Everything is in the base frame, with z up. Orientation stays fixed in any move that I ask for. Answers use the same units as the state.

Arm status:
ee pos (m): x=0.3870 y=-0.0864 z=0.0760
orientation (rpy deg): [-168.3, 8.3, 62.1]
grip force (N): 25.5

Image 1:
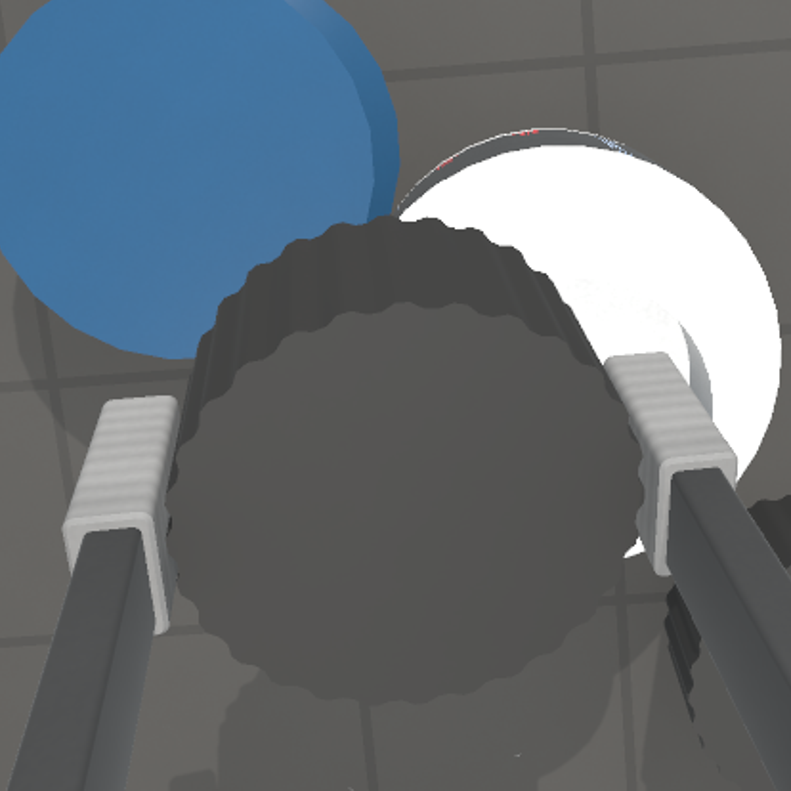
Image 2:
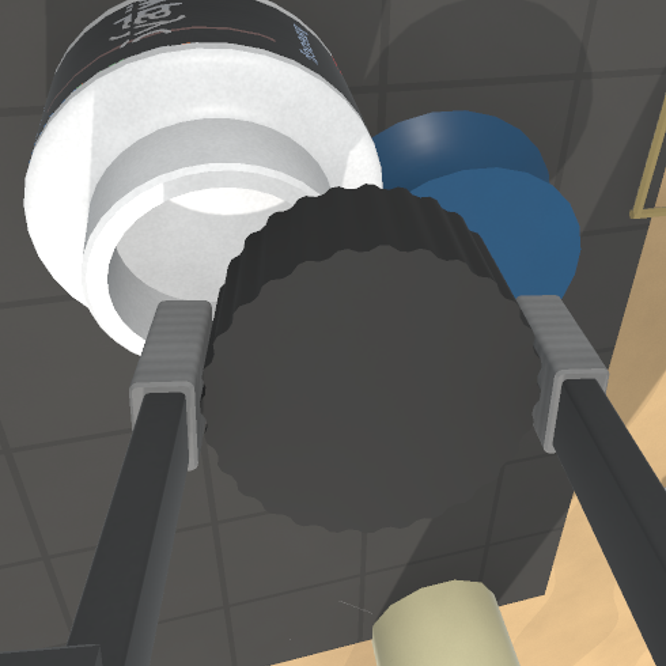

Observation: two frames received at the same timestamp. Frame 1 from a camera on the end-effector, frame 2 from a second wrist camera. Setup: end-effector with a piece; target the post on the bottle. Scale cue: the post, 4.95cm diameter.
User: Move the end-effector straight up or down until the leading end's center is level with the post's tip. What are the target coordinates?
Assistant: x=0.3870 y=-0.0864 z=0.0670
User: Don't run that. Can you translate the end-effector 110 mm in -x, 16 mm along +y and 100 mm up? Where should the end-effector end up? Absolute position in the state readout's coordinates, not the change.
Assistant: x=0.2770 y=-0.0704 z=0.1760
